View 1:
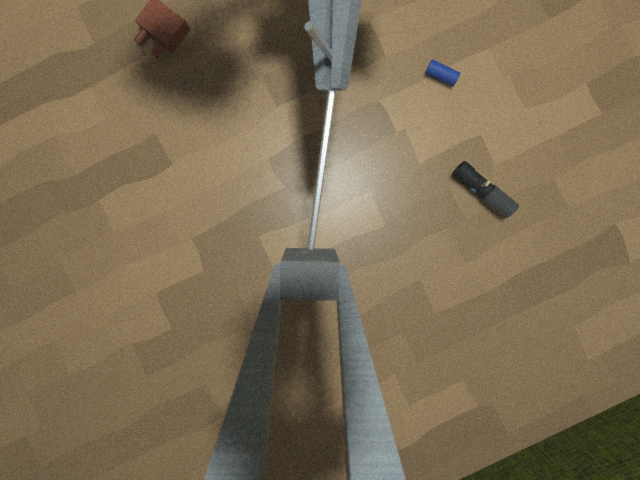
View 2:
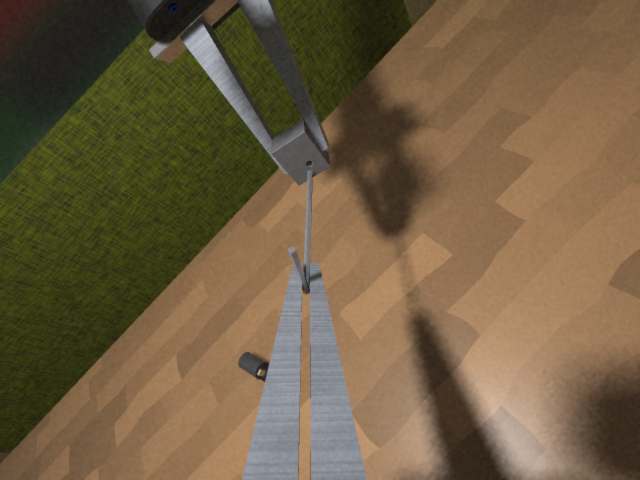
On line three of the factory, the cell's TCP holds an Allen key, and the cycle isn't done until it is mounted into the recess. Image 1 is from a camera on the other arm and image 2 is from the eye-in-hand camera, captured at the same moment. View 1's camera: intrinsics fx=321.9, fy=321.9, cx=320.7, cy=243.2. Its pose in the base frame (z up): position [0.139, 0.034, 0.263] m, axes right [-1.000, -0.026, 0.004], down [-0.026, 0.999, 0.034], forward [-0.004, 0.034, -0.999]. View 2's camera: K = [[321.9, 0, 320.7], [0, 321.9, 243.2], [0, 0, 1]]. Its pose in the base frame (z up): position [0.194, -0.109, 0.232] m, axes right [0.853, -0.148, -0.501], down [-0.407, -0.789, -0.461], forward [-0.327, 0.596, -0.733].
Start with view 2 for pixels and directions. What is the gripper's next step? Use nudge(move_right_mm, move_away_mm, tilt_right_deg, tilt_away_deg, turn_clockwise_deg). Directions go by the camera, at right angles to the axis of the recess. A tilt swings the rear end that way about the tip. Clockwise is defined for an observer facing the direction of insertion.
nudge(-0.1, -5.2, 4, -5, -24)
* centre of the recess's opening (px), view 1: (305, 251)
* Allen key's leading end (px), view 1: (310, 249)
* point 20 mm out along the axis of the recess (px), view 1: (305, 207)
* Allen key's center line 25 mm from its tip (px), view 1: (317, 195)
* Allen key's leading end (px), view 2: (310, 171)
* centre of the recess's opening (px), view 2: (309, 163)
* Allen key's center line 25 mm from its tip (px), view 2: (309, 200)
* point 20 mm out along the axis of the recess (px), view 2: (311, 183)
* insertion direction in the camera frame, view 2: [-0.07, -0.71, 0.70]
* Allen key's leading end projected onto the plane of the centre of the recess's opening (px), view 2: (310, 171)
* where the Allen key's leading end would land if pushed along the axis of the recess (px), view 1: (310, 249)
